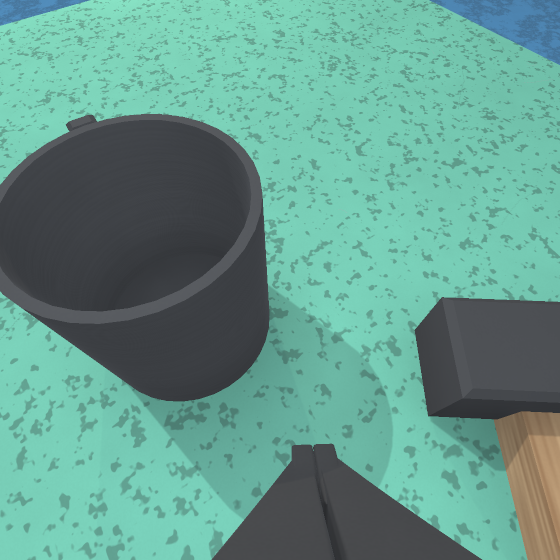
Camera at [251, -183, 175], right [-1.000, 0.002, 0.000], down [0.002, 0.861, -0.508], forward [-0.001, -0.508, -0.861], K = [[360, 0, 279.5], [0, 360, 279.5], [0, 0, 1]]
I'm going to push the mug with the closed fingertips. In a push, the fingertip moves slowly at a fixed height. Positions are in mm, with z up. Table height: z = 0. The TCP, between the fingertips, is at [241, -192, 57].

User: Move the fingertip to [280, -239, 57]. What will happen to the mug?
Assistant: It slides along with almost no turn.
